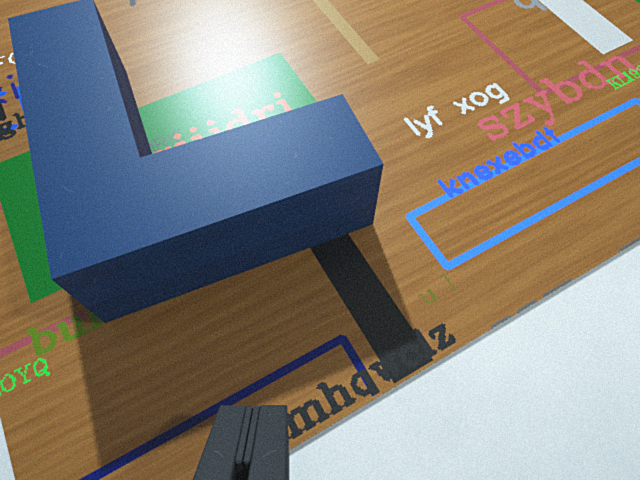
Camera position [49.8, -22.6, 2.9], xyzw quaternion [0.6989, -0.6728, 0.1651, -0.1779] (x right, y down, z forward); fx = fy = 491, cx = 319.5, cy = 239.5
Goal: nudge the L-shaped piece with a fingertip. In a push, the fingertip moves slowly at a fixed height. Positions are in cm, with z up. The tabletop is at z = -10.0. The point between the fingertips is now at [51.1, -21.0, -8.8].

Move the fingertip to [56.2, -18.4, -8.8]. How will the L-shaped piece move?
It slides along with almost no turn.
